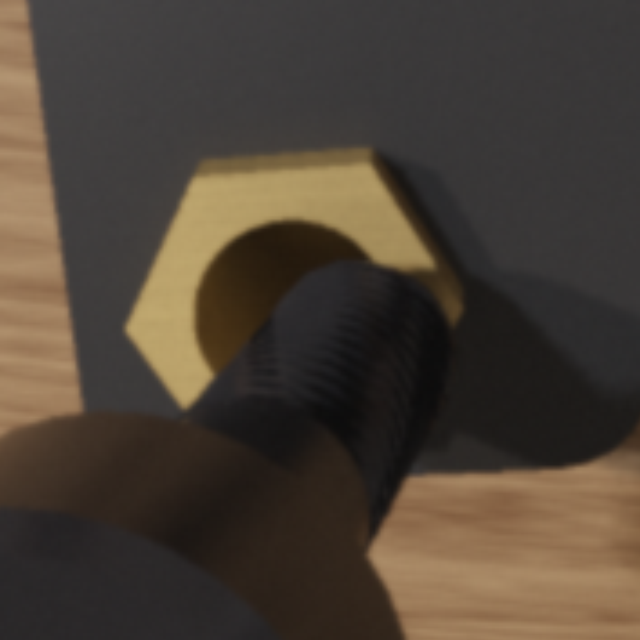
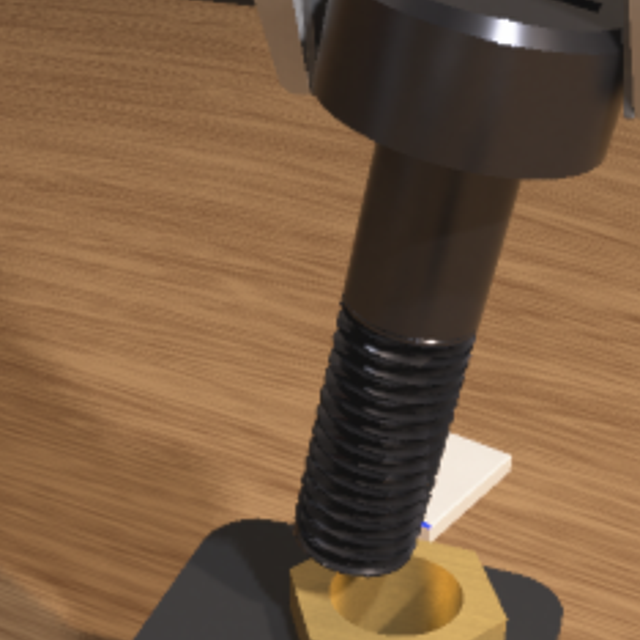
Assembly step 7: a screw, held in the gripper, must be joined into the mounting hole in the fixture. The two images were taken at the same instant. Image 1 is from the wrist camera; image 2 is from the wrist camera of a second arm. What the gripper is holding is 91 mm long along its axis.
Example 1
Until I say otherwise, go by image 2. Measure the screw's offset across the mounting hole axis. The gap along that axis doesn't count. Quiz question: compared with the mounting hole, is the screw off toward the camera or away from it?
Away from it
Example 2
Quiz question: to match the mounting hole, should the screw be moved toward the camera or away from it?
Toward it
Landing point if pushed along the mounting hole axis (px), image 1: (367, 328)
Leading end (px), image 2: (353, 537)
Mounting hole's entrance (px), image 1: (291, 319)
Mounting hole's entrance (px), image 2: (396, 593)
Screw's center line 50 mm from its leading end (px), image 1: (231, 544)
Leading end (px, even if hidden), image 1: (364, 353)
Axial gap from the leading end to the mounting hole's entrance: 8 mm
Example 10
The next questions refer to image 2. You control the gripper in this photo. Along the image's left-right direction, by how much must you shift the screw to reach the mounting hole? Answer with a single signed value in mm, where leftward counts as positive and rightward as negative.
-7 mm
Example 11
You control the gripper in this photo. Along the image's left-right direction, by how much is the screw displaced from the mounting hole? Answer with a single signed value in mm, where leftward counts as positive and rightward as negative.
+7 mm
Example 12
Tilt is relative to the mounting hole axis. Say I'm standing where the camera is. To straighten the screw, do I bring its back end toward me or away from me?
Away
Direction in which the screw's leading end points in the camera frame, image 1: [0.30, -0.48, 0.82]
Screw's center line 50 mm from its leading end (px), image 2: (422, 262)
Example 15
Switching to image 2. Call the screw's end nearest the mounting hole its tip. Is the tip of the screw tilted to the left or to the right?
The tip is tilted to the left.
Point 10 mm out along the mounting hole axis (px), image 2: (400, 541)
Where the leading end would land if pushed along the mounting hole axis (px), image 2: (351, 577)
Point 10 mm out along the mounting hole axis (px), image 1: (284, 351)
